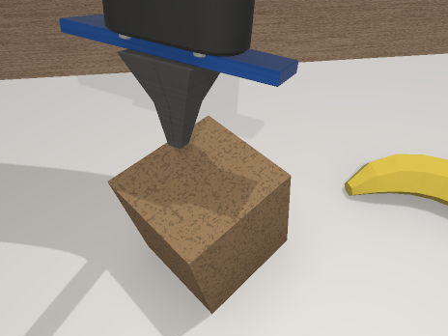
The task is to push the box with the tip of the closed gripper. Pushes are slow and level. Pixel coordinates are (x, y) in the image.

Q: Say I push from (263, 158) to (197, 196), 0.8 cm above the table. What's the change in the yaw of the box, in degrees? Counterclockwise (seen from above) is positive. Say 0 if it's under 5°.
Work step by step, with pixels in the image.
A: In the image, it goes mostly left.
The center of mass is at (210, 215). Projected to the push's height, it's at (216, 238).
The push's line passes above the center of mass.
Pushing left, above the center of mass, turns it counterclockwise.
Answer: 22
